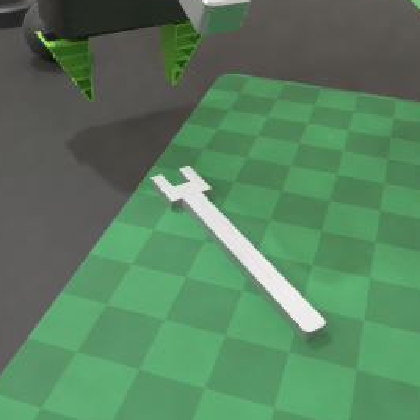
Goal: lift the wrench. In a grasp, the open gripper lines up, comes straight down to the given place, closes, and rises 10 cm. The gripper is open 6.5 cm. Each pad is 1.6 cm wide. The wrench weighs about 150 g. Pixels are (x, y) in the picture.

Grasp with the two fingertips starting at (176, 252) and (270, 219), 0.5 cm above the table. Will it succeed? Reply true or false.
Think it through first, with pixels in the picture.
Way in: clear.
The fingers overlap it by 0.3 cm from their tips.
Width at the pads: 1.3 cm
Once gripped, the pads press on it head-on.
Weight: about 150 g
Center of mass: (225, 235), 0.0 cm horizontally from the middle of where it's gripped
The pads can hold that.
Answer: true
